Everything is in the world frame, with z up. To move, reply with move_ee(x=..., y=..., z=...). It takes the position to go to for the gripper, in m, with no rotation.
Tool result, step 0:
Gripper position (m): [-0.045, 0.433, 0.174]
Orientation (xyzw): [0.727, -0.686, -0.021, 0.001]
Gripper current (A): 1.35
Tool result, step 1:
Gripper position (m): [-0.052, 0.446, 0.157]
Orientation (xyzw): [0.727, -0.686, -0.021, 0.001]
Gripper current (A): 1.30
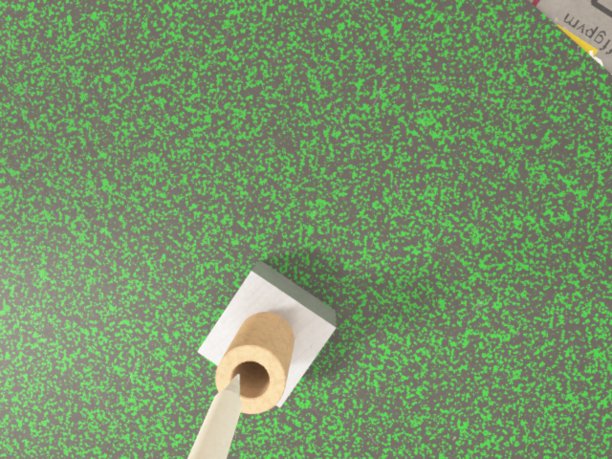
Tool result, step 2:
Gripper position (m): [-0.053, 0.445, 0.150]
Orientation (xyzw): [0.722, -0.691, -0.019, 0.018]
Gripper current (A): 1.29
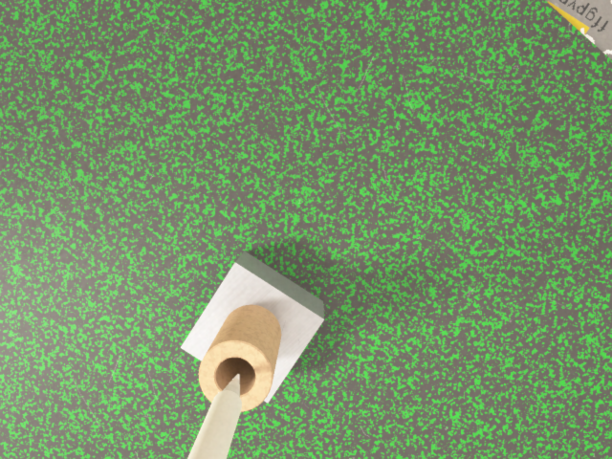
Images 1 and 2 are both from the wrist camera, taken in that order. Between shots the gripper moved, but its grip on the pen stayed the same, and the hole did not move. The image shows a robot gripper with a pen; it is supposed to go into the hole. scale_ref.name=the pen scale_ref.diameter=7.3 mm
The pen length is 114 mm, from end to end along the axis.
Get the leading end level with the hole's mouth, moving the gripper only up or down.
move_ee(x=-0.053, y=0.445, z=0.148)
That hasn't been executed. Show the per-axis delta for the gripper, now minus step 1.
[-0.001, -0.001, -0.007]
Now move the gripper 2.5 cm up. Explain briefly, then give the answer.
Now at [-0.053, 0.445, 0.150]
Move by [0.000, 0.000, 0.025]
x: -0.053 + 0.000 = -0.053
y: 0.445 + 0.000 = 0.445
z: 0.150 + 0.025 = 0.175
Answer: move_ee(x=-0.053, y=0.445, z=0.175)
